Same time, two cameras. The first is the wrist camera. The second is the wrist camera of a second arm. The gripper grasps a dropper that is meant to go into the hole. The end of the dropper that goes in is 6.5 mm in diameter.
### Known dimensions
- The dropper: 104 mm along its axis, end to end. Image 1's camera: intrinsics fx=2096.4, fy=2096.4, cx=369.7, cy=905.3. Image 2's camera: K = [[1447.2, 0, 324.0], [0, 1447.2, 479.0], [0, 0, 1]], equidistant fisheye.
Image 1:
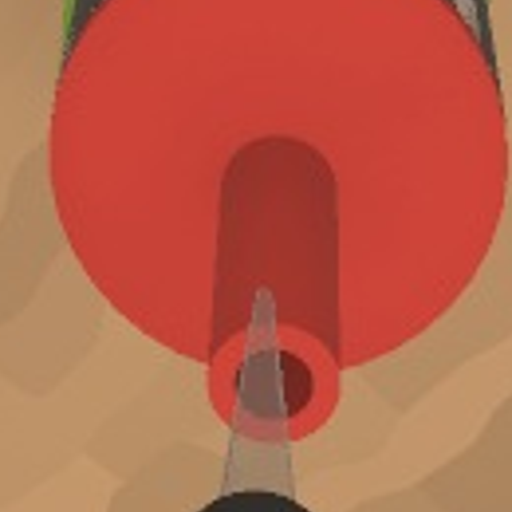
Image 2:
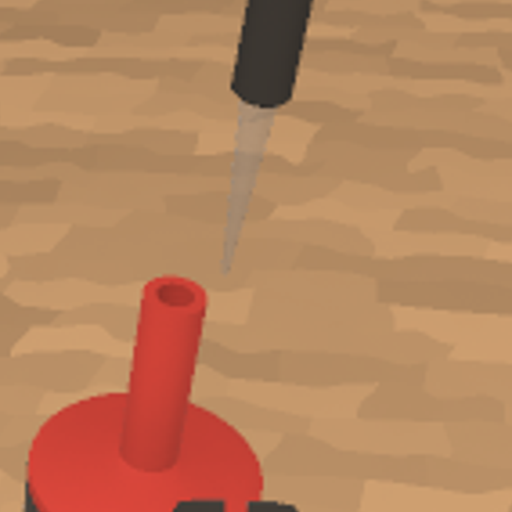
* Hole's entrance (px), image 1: (274, 385)
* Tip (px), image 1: (264, 294)
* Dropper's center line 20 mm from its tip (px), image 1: (260, 416)
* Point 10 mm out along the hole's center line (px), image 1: (272, 444)
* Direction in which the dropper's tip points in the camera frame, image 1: [-0.02, -0.69, 0.72]
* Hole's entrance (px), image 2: (175, 295)
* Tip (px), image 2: (224, 274)
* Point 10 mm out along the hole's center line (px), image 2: (183, 250)
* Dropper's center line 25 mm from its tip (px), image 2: (247, 159)
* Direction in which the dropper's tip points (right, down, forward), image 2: [-0.20, 0.72, 0.66]
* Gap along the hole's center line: 2.5 mm
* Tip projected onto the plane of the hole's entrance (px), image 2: (222, 285)
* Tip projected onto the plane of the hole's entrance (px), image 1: (264, 280)
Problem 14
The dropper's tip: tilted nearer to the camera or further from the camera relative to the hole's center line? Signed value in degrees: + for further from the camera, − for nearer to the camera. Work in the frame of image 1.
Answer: 0
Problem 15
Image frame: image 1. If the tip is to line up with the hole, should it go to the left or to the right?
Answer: Right
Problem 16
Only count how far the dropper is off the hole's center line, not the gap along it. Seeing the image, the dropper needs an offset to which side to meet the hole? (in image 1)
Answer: The right
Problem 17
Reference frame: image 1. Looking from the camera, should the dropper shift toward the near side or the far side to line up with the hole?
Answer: Far side
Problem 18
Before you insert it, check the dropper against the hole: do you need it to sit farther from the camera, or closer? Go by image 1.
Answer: Farther
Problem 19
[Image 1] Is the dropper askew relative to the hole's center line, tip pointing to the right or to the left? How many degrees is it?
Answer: 0 degrees
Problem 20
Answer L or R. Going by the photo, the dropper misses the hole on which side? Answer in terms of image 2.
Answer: R
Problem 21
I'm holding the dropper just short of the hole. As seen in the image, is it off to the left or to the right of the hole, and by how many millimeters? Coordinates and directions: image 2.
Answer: To the right, 8.2 mm
